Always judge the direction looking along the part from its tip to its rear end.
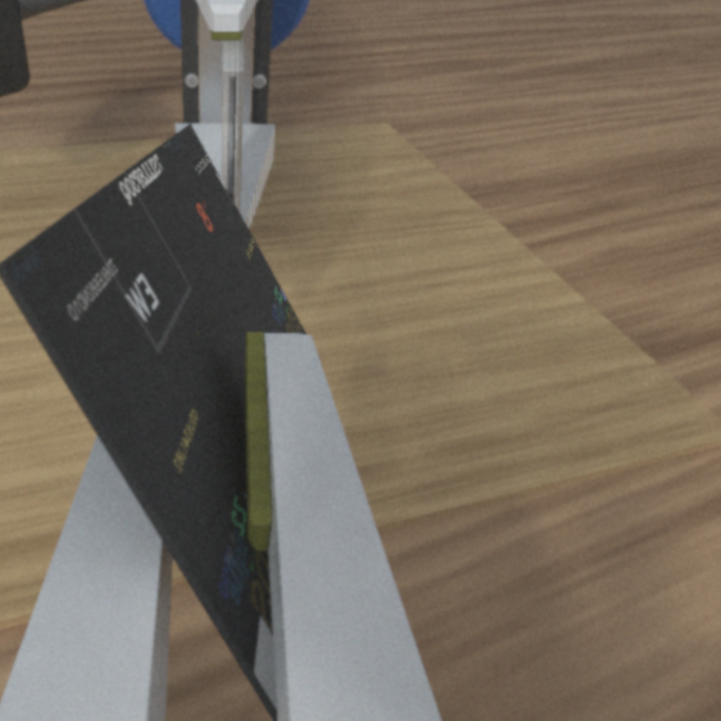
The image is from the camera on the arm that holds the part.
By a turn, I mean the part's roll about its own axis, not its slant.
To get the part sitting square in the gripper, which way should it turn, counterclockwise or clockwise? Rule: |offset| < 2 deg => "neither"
counterclockwise
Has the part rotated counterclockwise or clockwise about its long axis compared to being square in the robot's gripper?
clockwise
